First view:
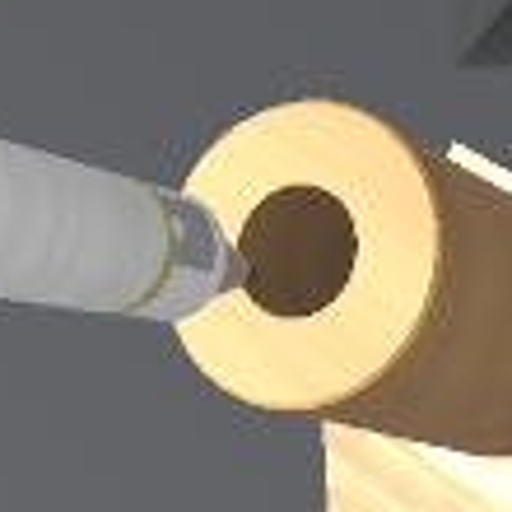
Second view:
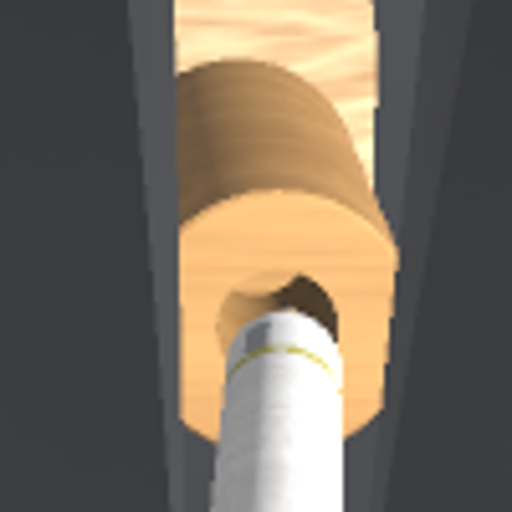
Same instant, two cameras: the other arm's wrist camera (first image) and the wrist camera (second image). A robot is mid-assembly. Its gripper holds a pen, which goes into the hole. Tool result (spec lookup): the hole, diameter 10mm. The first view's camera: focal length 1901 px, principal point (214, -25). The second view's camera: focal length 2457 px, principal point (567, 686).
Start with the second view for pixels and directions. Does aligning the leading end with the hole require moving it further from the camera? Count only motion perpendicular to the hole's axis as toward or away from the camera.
yes
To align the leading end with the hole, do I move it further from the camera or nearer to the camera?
further
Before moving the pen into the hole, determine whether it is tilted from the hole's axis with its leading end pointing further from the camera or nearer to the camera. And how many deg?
further, 3°
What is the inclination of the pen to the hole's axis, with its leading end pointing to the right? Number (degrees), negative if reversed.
6
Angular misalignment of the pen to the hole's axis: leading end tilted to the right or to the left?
right
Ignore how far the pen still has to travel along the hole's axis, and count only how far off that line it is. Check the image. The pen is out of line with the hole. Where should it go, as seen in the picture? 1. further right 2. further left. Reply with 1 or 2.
2
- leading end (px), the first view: (252, 275)
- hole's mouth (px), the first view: (295, 250)
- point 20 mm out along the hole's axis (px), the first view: (156, 196)
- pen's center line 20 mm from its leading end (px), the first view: (124, 247)
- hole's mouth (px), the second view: (277, 328)
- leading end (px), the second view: (286, 307)
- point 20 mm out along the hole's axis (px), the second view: (302, 422)
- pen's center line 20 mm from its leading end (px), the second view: (282, 395)
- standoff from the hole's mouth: 3.1 mm
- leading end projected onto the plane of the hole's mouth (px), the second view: (282, 294)
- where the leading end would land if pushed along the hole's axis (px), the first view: (272, 282)
